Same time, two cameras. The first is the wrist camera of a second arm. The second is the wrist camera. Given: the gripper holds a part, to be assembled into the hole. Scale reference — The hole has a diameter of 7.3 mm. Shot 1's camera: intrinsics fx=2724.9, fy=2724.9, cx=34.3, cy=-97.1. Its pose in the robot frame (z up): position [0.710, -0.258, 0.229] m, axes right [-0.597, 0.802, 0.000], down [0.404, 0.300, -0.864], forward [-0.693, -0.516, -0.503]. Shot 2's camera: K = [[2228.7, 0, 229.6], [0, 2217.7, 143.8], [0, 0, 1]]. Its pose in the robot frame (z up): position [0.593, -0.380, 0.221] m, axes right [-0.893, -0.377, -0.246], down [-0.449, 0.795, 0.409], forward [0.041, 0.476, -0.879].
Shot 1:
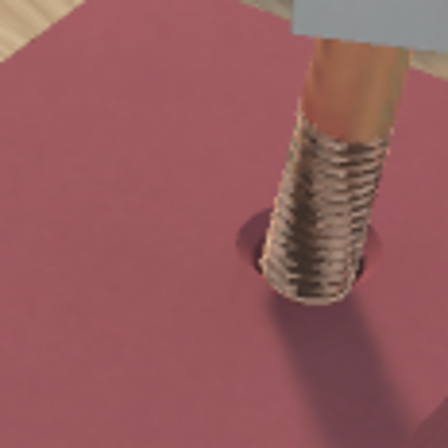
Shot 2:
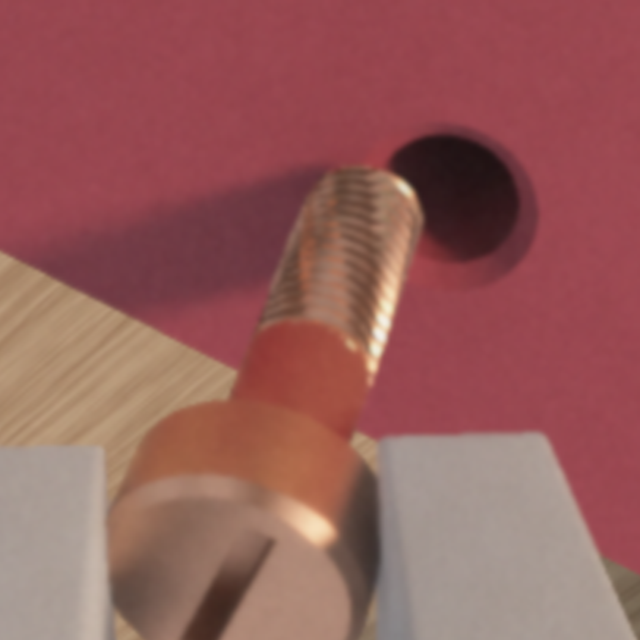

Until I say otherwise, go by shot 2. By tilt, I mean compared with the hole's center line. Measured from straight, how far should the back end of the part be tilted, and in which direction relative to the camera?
8°, toward the camera
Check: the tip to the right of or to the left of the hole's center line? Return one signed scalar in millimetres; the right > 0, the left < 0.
-3.6
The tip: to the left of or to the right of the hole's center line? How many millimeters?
Left, 3.6 mm
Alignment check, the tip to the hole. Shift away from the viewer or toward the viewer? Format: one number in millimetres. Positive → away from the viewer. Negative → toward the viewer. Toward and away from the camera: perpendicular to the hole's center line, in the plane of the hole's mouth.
-1.5
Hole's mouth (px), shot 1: (309, 246)
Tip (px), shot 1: (305, 277)
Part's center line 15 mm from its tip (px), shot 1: (353, 87)
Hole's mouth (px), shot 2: (444, 208)
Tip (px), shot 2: (365, 210)
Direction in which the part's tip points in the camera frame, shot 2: [0.25, -0.54, 0.81]
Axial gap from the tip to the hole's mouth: 0.5 mm
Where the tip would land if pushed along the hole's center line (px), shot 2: (367, 206)
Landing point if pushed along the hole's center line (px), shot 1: (305, 283)
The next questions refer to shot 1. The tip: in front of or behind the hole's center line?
In front
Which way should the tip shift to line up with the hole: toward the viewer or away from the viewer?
Away
